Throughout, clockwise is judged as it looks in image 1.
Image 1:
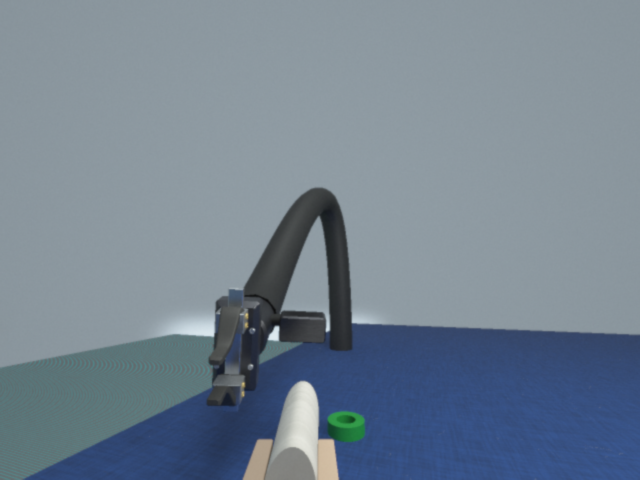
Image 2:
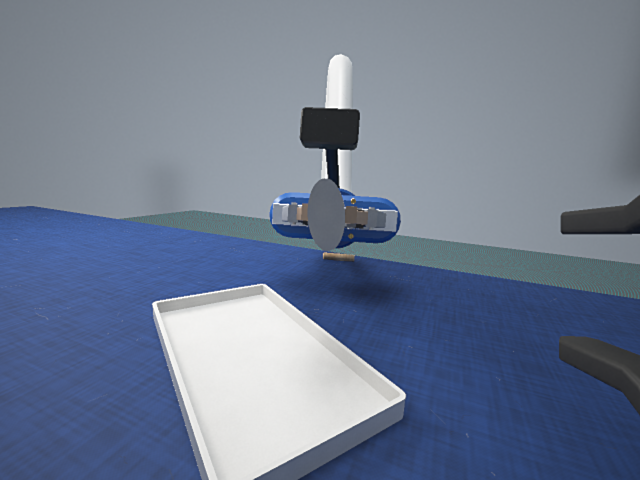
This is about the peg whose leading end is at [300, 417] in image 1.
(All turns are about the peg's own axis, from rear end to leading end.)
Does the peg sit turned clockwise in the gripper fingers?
Yes
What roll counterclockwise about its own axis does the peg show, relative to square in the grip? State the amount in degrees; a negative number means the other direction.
-6
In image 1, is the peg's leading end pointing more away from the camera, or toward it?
Away
